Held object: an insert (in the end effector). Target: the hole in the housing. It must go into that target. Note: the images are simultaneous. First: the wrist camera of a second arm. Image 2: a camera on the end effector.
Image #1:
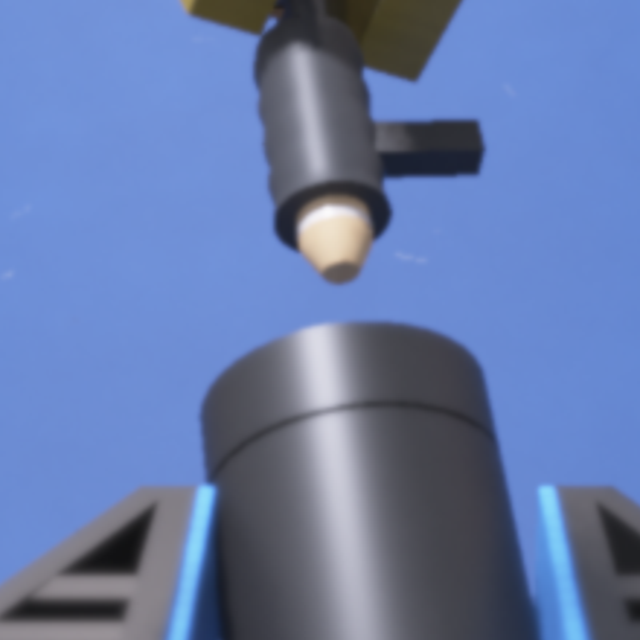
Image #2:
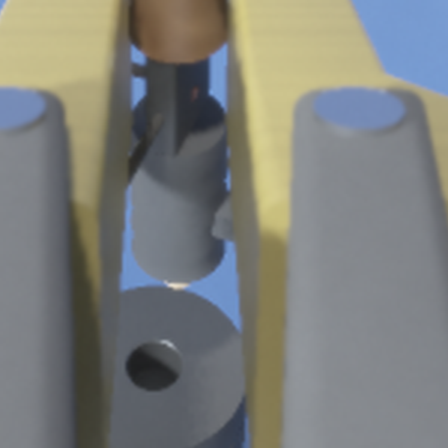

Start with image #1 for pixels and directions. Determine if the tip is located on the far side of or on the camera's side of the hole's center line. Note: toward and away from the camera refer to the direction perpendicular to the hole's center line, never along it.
far side
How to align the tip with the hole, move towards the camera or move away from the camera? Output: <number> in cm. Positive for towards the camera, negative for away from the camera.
0.3
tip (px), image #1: (341, 272)
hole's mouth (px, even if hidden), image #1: (344, 406)
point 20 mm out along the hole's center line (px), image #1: (309, 179)
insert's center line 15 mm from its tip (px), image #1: (316, 119)
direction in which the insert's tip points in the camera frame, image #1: [0.14, 0.82, -0.56]
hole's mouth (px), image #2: (154, 365)
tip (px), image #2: (178, 276)
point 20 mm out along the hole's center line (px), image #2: (151, 245)
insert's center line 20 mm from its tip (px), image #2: (178, 138)
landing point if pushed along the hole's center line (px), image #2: (178, 351)
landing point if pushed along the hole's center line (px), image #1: (365, 424)
